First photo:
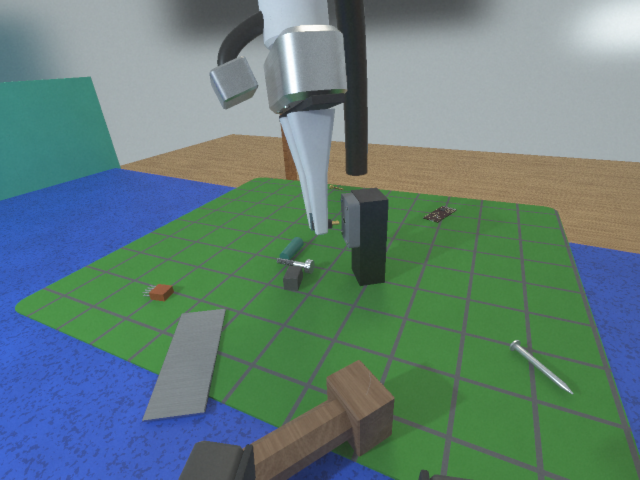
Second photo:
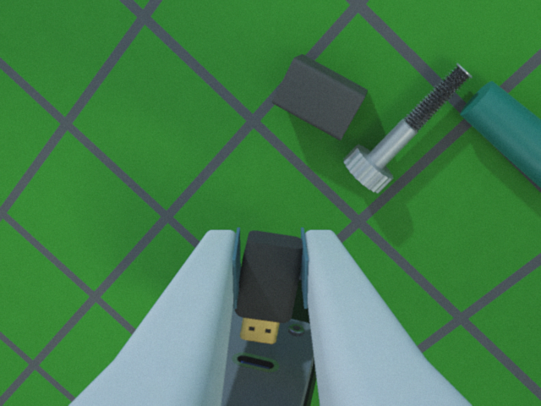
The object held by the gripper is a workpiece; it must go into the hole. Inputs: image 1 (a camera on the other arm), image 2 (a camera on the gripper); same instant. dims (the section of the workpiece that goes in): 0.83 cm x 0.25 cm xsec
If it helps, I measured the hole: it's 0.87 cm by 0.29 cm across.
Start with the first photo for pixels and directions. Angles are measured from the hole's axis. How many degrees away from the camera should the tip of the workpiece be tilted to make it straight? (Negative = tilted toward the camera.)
2°
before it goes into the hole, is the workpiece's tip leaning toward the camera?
yes
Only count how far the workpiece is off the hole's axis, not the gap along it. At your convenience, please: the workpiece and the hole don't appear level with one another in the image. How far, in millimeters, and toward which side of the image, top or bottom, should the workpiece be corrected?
Toward the top, 1.2 mm
